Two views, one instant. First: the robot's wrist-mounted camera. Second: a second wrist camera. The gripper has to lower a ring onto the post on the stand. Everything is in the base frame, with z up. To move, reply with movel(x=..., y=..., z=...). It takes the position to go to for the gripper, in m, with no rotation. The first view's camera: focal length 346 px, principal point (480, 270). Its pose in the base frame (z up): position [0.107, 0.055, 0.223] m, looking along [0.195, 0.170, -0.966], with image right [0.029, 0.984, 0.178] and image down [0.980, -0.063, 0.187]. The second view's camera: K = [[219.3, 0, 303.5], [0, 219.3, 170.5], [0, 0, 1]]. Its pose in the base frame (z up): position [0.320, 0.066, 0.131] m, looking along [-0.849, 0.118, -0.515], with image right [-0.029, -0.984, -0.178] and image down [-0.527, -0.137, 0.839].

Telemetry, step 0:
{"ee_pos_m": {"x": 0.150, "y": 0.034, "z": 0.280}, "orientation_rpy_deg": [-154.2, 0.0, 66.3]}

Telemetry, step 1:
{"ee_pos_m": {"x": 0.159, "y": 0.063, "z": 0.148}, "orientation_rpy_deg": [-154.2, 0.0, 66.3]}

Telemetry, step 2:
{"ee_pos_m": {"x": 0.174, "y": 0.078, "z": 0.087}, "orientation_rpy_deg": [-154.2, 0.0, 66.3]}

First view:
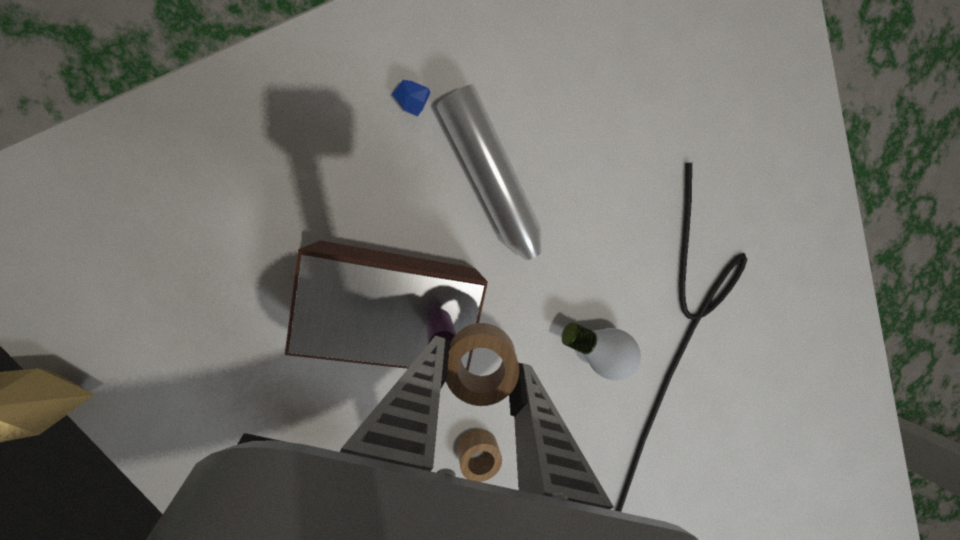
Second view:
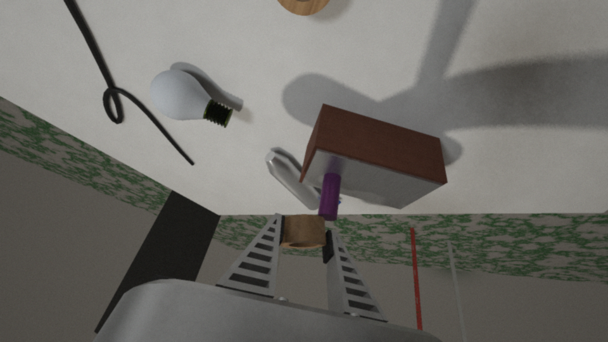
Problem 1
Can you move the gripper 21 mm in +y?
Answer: movel(x=0.174, y=0.099, z=0.087)
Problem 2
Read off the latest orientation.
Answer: [-154.2, 0.0, 66.3]
